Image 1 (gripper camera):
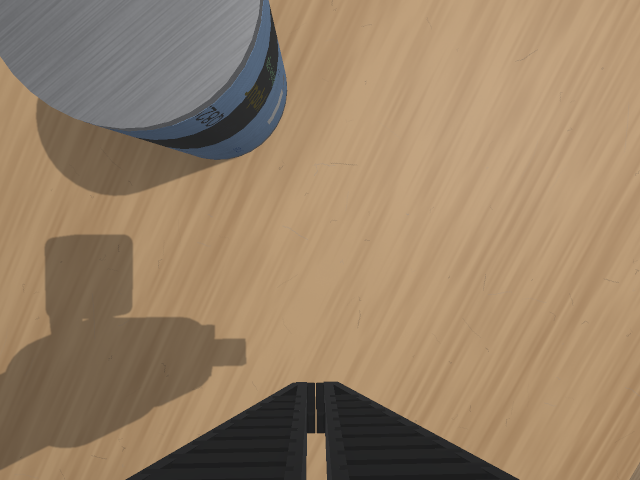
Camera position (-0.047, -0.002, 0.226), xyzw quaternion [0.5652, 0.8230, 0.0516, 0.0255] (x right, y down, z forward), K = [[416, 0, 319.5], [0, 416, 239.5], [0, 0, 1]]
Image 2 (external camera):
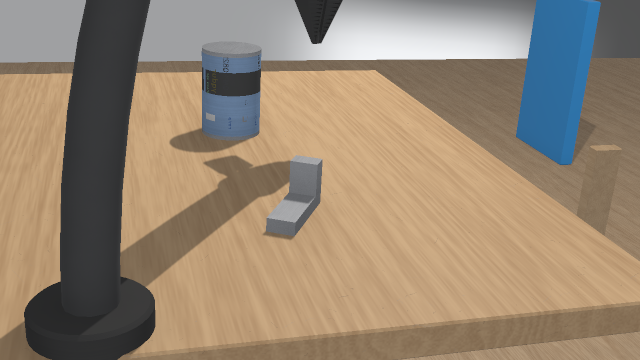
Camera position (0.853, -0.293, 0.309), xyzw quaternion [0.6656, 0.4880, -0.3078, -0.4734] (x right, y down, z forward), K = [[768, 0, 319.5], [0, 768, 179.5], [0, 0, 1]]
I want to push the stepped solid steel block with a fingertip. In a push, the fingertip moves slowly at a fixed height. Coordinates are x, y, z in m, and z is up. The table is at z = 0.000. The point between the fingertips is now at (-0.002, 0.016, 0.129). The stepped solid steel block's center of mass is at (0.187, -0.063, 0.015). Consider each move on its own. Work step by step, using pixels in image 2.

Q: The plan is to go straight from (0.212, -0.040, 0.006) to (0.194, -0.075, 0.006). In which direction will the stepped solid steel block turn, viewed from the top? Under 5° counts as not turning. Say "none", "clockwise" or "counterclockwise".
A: Center of mass: (298, 197)
Path: (328, 214) to (288, 210)
Looking along the push, its line passes 0.012 m left of the center of mass.
Pushing on the left turns it clockwise.
Answer: clockwise

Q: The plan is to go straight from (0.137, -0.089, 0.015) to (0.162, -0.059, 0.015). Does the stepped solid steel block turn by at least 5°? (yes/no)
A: Center of mass: (298, 197)
Path: (259, 181) to (294, 188)
Looking along the push, its line passes 0.022 m left of the center of mass.
Pushing on the left turns it clockwise.
Answer: yes

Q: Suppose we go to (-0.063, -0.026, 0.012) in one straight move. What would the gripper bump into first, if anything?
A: Path of the gripper's tip: (316, 43) to (265, 125)
Height above the table: 0.129 m to 0.012 m
After 0.099 m, the body of the gripper hits the can at (257, 51).
Answer: The can

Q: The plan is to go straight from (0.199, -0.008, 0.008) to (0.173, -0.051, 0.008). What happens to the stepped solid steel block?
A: Center of mass: (298, 197)
Path: (354, 204) to (305, 198)
Looking along the push, its line passes 0.019 m right of the center of mass.
Pushing on the right turns it counterclockwise.
Answer: It slides, and turns counterclockwise by about 30° (seen from above).

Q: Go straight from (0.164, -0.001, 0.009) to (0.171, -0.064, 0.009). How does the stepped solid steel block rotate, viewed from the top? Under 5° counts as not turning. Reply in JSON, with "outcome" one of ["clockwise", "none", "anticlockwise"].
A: Center of mass: (298, 197)
Path: (347, 189) to (292, 197)
Looking along the push, its line passes 0.016 m right of the center of mass.
Pushing on the right turns it counterclockwise.
Answer: {"outcome": "anticlockwise"}
